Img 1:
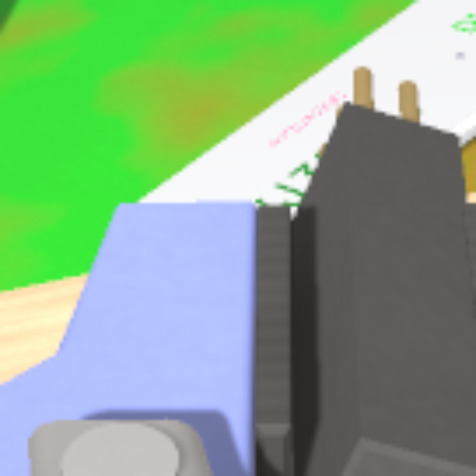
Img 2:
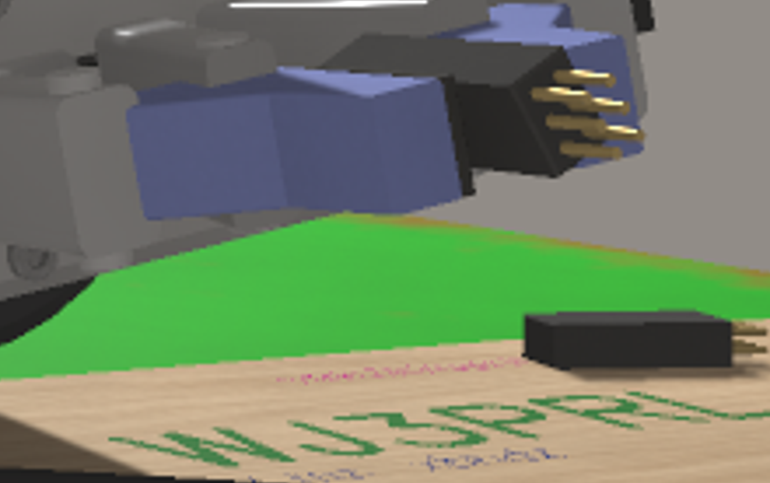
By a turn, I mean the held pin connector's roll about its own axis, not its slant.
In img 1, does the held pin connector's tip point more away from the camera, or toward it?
away
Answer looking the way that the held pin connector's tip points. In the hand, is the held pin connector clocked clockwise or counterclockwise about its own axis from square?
clockwise
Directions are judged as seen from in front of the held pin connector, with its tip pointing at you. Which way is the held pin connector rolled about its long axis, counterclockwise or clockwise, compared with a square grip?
counterclockwise
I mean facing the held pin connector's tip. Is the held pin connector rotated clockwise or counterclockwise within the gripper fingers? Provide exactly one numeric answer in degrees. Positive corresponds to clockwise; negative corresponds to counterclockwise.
-21
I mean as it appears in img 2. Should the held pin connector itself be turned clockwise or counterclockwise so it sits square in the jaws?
clockwise
